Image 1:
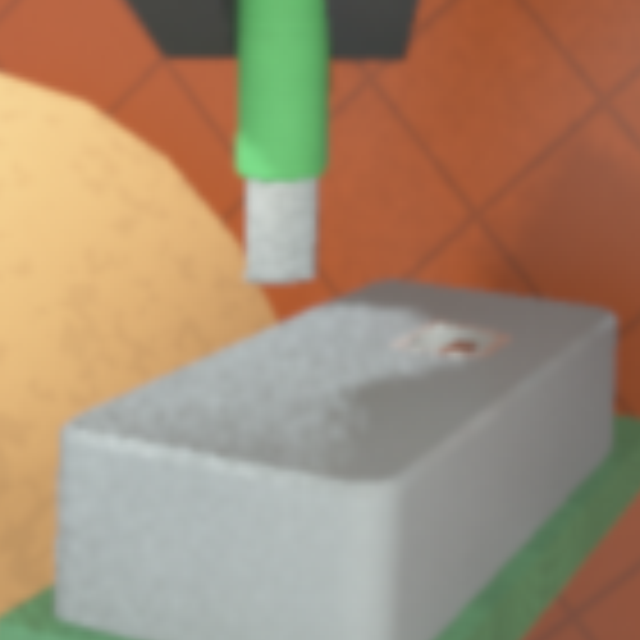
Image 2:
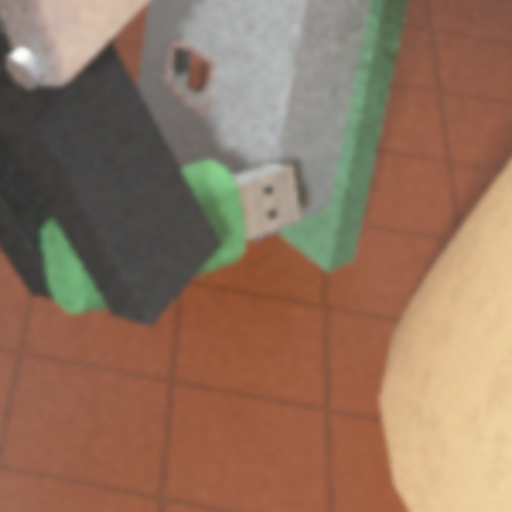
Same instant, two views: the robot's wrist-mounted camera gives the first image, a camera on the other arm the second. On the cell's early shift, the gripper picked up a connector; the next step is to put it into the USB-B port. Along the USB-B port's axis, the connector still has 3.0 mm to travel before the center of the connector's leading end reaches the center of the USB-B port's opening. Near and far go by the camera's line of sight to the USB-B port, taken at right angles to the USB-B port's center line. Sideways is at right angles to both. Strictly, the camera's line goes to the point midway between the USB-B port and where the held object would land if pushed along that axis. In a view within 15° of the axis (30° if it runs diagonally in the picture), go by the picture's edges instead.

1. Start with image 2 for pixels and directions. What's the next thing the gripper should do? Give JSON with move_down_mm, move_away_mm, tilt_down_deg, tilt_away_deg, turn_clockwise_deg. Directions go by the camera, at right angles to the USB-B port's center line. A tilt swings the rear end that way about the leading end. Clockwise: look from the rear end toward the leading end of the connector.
{"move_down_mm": -20.9, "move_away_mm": 12.7, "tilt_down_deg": 3, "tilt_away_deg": 2, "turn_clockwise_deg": 27}
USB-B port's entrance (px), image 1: (455, 340)
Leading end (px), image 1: (282, 272)
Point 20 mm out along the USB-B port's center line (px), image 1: (463, 147)
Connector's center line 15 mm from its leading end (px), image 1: (284, 141)
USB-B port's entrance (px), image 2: (189, 74)
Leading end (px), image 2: (279, 190)
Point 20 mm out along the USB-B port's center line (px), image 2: (93, 111)
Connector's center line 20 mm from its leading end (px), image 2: (180, 225)
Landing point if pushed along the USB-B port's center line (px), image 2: (294, 183)
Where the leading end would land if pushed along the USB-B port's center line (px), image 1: (281, 299)
